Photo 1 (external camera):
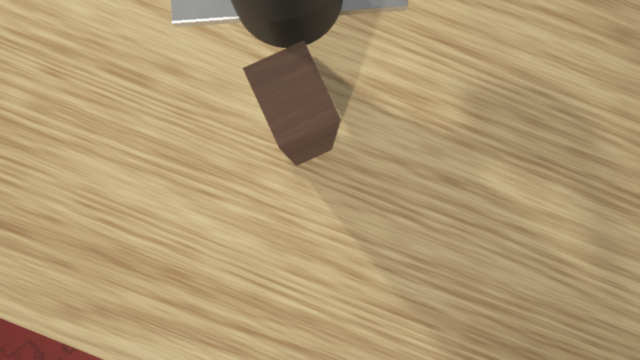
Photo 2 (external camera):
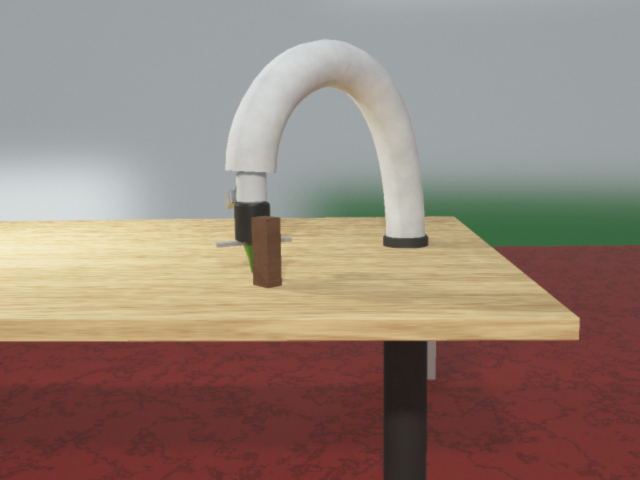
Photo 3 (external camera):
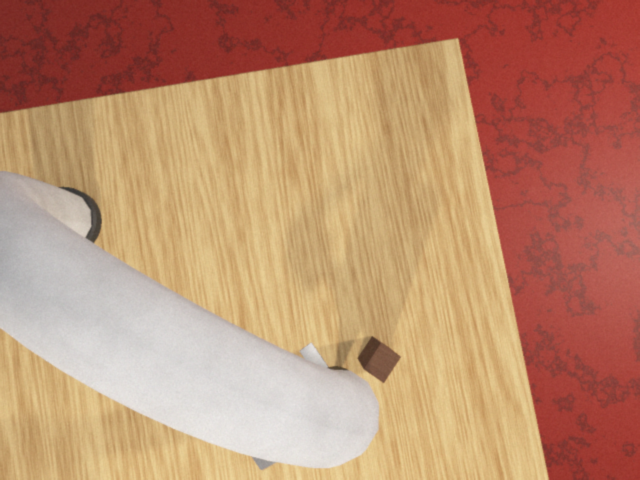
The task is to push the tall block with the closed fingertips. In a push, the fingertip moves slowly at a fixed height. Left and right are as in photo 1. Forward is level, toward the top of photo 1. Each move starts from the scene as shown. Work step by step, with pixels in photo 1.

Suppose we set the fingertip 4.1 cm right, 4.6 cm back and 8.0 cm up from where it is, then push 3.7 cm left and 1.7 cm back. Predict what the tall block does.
Center of mass: [299, 119]
Path: [377, 64] to [291, 103]
The push is 8.8 cm up, and the edge of the base is 1.3 cm past the center of mass.
Tipping takes table friction over about 0.1, and most tables have more.
Answer: It starts to tip over.

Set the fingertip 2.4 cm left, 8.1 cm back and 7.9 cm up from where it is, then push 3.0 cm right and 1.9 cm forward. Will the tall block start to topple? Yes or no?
Center of mass: [299, 119]
Path: [227, 144] to [297, 101]
The push is 8.8 cm up, and the edge of the base is 1.4 cm past the center of mass.
Tipping takes table friction over about 0.2, and most tables have more.
Answer: Yes
